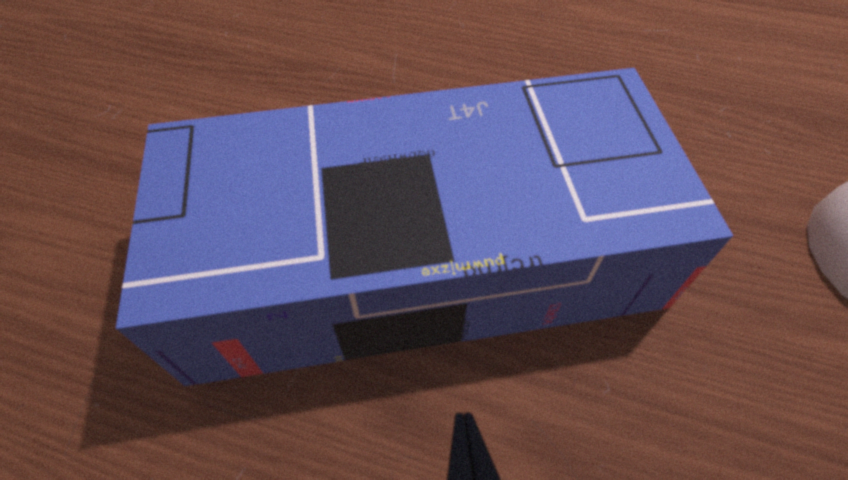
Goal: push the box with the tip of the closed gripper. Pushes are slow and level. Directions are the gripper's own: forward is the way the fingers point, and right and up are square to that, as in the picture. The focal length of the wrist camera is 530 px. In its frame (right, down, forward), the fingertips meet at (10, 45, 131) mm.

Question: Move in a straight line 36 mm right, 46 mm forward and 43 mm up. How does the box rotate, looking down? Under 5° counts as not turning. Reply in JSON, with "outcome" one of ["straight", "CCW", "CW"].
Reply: {"outcome": "CCW"}
